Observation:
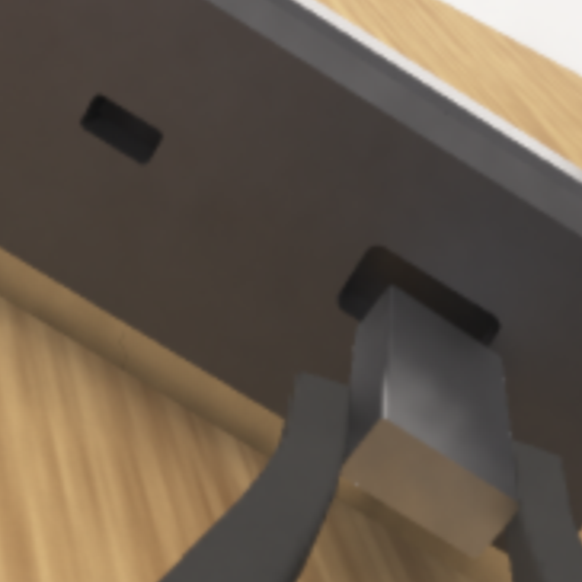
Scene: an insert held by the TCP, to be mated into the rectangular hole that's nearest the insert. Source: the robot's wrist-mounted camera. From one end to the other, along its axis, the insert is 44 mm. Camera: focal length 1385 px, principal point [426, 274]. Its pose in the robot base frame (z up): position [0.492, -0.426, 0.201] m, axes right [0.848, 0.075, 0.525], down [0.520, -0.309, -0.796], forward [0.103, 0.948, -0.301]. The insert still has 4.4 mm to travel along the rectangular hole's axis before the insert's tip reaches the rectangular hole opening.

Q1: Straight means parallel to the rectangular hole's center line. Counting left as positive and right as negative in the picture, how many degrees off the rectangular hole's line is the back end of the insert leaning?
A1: -6°

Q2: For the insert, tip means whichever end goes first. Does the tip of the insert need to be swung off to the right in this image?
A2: Yes.

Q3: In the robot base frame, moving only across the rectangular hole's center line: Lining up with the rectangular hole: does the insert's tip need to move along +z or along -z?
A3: +z

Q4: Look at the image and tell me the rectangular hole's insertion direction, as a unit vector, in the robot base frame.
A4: [0.02, 1.00, 0.00]

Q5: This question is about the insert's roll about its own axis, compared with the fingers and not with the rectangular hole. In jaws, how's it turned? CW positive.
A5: +16°

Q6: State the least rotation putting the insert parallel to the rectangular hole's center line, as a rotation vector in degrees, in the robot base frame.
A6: [-1, 0, -7]

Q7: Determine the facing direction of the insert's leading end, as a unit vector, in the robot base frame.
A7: [-0.09, 1.00, 0.01]

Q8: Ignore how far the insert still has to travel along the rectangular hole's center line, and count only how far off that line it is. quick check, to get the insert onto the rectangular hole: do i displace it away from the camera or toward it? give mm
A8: toward the camera, 3.1 mm

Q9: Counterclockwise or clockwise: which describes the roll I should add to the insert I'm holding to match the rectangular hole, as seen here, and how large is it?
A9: Counterclockwise, 4°.

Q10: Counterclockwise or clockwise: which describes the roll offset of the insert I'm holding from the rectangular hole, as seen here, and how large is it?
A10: Clockwise, 4°.

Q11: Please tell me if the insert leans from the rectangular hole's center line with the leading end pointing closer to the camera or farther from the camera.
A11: Closer

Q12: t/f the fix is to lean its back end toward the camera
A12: true

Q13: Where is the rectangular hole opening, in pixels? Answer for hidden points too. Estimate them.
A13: [418, 313]

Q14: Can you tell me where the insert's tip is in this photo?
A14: [429, 345]

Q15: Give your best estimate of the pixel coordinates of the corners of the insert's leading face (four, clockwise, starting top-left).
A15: [390, 283], [504, 358], [466, 405], [353, 331]

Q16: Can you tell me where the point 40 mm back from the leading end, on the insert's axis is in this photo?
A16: [430, 474]

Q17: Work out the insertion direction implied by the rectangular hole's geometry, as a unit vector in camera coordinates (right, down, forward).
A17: [0.09, -0.30, 0.95]

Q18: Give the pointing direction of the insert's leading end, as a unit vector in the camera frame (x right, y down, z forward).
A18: [0.00, -0.36, 0.93]

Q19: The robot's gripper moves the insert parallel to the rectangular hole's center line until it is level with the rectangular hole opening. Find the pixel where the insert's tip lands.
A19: [431, 335]
